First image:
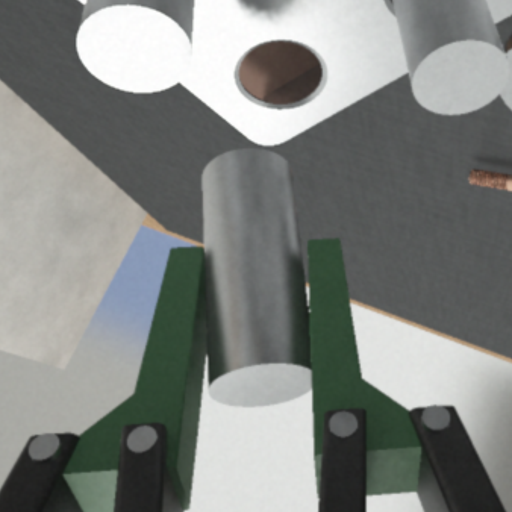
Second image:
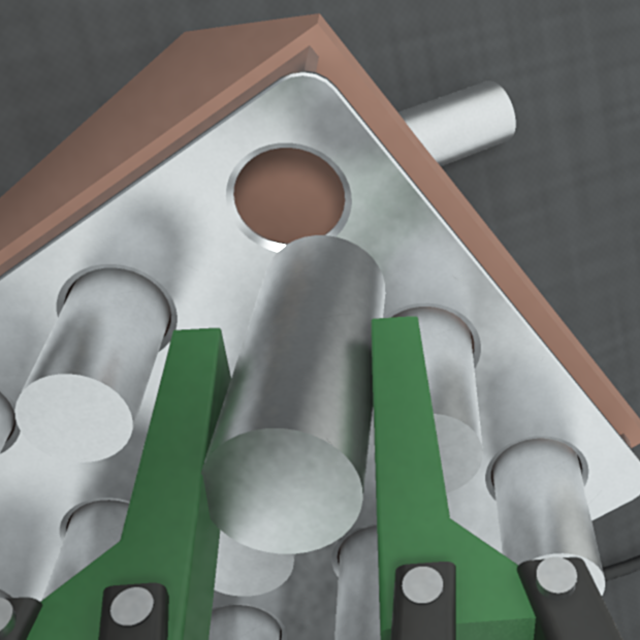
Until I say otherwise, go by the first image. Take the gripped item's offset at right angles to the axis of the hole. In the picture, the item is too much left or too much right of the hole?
Too much left

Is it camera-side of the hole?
No.

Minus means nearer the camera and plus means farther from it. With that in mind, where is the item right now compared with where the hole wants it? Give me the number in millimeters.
+1.0 mm

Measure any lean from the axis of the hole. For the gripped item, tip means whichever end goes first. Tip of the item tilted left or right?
Left

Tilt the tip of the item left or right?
Right

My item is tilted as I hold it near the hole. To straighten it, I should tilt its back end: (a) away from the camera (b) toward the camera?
b
